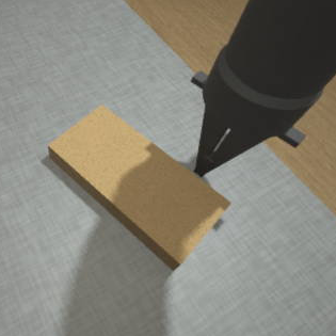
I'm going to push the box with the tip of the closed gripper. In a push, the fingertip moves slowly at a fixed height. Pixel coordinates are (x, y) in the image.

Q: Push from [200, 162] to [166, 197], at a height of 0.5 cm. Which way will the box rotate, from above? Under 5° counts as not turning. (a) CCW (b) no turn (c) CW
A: c
